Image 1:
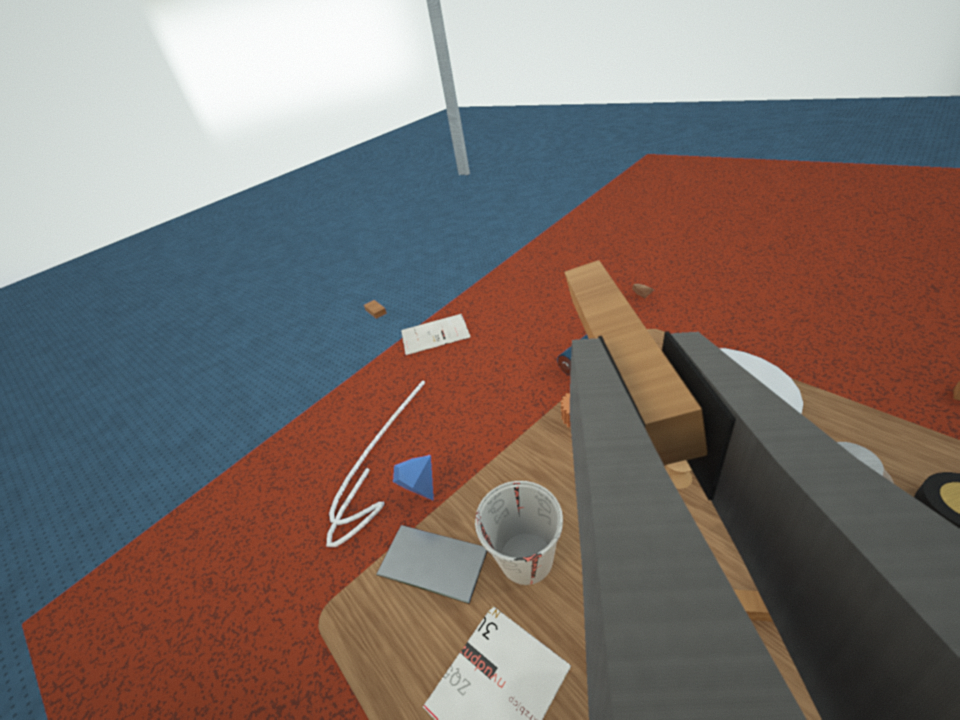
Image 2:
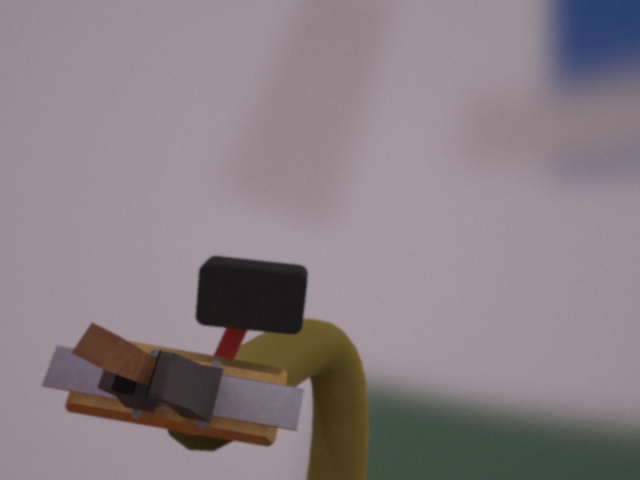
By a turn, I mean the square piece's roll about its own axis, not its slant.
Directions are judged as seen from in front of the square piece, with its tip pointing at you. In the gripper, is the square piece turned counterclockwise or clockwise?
Clockwise
